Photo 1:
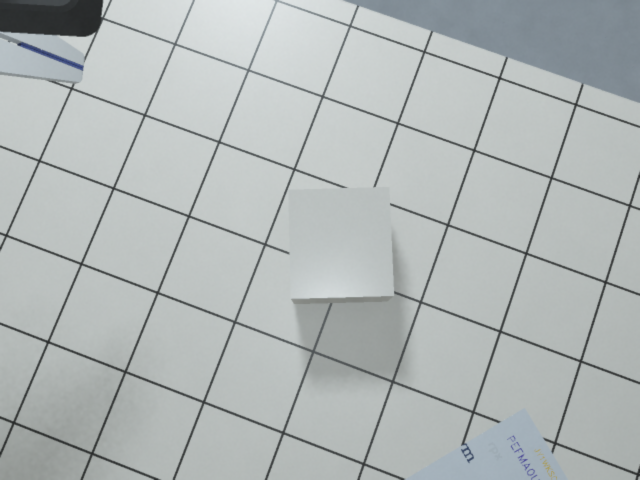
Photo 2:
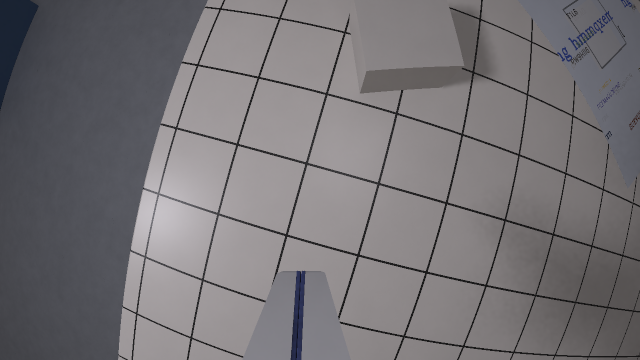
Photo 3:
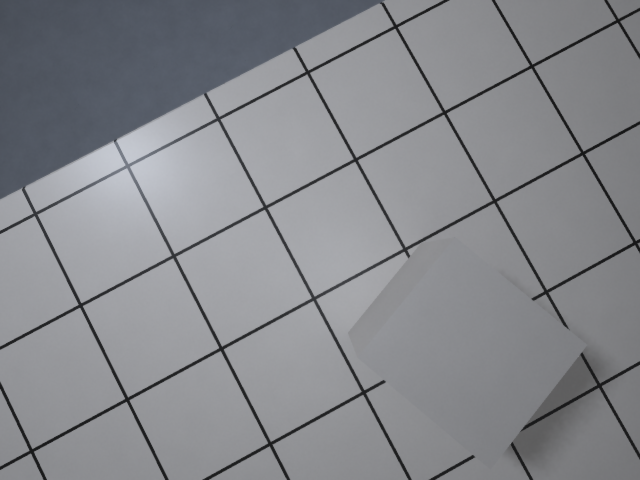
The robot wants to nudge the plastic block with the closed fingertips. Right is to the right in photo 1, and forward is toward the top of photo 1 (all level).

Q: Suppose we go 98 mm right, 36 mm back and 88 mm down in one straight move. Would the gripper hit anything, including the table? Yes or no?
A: No
